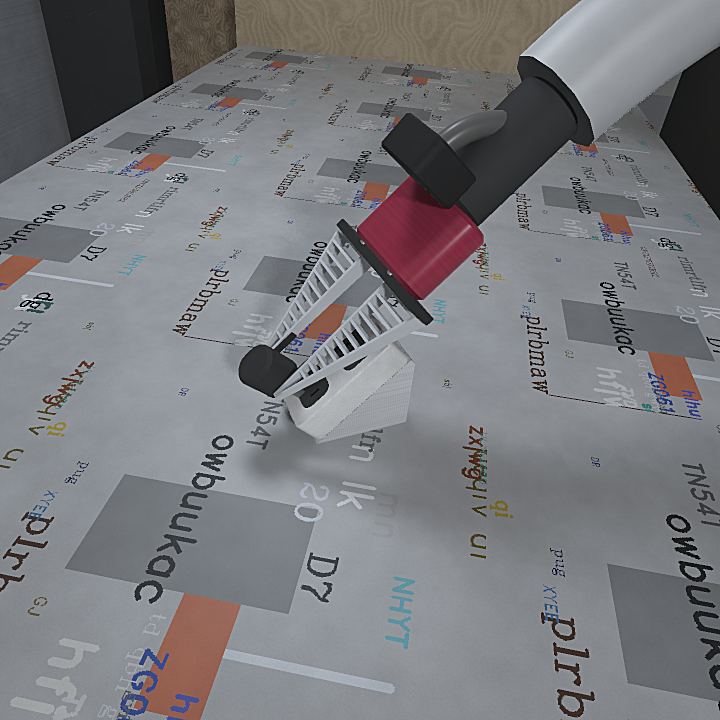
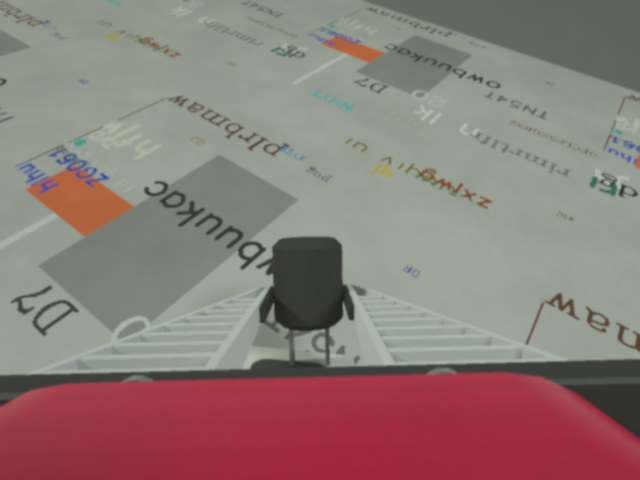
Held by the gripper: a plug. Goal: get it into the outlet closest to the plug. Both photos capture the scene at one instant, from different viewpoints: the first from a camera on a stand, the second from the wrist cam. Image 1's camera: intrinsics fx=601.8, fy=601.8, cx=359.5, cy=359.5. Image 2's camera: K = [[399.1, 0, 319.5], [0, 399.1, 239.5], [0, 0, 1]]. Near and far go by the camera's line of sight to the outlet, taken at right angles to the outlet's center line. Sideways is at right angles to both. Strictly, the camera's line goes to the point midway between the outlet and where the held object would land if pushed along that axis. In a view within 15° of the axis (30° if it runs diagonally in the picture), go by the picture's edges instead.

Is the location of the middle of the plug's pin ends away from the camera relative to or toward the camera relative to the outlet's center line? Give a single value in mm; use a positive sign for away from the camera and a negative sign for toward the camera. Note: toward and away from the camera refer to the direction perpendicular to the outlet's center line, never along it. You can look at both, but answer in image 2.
8

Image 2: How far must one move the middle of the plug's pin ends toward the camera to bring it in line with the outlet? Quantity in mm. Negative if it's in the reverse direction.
8

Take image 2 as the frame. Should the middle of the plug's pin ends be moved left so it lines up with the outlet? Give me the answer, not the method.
Yes

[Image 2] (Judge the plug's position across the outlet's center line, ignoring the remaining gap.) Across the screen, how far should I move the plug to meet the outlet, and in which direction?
6 mm to the left

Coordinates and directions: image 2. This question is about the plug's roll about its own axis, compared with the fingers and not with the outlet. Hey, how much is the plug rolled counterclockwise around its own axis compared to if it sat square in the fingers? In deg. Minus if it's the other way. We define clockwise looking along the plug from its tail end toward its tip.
0

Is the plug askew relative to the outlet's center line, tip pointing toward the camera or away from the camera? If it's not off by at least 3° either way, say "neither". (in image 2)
neither

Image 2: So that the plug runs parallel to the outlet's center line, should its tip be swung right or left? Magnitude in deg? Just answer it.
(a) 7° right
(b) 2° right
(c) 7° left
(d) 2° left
c

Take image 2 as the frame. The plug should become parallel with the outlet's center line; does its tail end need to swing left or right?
Right
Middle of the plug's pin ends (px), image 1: [298, 387]
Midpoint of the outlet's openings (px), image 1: [311, 386]
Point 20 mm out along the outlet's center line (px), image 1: [291, 372]
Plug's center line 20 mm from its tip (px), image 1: [279, 377]
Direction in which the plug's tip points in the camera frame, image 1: [0.53, 0.37, 0.76]
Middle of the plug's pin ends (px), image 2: [310, 363]
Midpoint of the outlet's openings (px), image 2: [291, 374]
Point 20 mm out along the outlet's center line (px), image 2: [296, 317]
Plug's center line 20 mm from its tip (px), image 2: [308, 308]
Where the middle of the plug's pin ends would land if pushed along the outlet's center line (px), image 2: [309, 365]
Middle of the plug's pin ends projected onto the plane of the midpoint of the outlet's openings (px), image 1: [299, 388]
